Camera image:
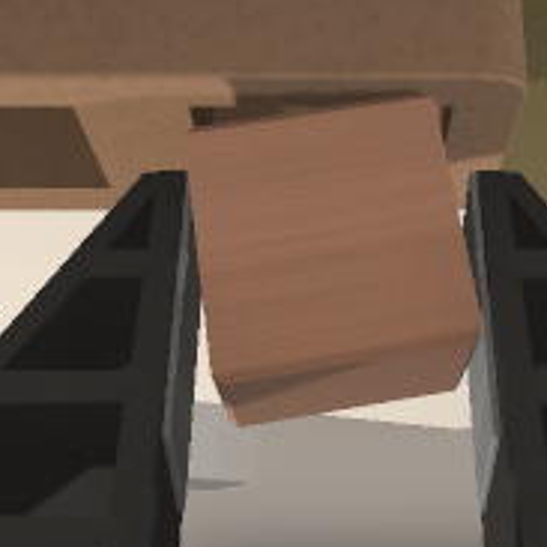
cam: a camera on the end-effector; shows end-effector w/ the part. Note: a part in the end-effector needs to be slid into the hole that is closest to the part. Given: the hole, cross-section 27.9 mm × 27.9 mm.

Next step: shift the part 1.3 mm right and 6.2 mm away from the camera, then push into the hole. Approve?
No. Tilt the part's back end 9 degrees left, pivoting on its leading end. Then make that move, and push it straight in.
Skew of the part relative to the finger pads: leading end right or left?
Left
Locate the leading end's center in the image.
(310, 150)
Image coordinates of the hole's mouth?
(322, 150)
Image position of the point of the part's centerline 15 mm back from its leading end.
(332, 286)
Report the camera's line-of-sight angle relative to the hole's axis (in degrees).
71
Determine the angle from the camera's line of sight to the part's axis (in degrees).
70
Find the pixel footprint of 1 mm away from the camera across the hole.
3.0
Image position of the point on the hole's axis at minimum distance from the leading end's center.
(322, 168)
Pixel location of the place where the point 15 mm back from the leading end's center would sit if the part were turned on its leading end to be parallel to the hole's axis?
(309, 288)
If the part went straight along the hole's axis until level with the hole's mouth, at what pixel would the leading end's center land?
(310, 131)
